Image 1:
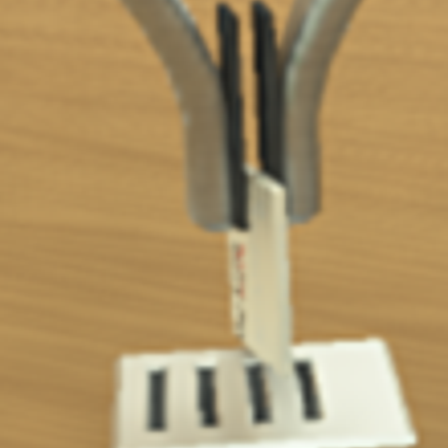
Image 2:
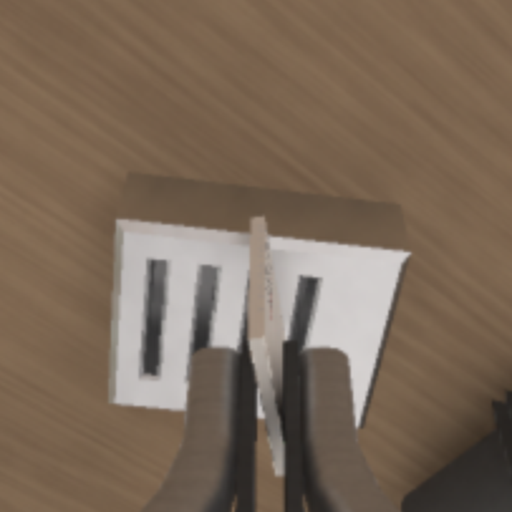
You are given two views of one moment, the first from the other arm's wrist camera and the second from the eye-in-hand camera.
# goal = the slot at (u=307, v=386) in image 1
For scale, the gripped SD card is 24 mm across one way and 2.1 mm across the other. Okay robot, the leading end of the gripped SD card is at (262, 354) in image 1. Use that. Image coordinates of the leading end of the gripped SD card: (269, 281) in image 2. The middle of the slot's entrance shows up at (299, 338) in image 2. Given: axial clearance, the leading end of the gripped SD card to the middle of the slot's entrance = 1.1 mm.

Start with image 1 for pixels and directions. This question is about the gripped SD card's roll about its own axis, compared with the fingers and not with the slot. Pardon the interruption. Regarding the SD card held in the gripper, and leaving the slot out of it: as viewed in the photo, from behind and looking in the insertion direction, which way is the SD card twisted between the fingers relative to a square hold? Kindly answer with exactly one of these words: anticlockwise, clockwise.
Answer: anticlockwise
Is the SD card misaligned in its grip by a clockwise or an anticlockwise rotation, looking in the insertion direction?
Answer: Anticlockwise
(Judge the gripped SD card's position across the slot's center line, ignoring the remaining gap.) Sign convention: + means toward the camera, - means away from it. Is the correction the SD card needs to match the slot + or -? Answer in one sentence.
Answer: The correction is +.
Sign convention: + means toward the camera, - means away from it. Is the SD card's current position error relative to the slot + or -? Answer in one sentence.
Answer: The error is -.
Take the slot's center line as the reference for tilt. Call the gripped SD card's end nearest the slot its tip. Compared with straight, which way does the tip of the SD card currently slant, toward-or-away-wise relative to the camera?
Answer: Toward the camera
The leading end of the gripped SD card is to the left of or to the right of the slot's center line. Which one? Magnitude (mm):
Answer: left, 7.3 mm
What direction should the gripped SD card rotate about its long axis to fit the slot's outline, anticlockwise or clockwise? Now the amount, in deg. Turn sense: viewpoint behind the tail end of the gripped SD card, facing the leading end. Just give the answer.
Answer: clockwise, 16°
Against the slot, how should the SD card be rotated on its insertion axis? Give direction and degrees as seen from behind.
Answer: Clockwise 16°
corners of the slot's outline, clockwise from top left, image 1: (294, 357), (309, 356), (322, 418), (305, 419)
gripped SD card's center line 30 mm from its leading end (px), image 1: (253, 183)
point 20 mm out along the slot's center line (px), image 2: (302, 420)
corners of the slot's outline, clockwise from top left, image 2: (302, 278), (318, 280), (295, 392), (281, 390)
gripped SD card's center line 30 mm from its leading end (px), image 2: (270, 401)
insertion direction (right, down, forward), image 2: [0.00, -0.61, 0.80]
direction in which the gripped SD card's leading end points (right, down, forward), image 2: [0.00, -0.56, 0.83]
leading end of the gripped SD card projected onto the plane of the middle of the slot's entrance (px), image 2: (269, 277)
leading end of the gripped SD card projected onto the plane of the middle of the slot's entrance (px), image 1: (263, 360)
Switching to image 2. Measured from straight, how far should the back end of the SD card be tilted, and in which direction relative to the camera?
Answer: 3°, away from the camera
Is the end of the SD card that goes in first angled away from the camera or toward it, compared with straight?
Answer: away
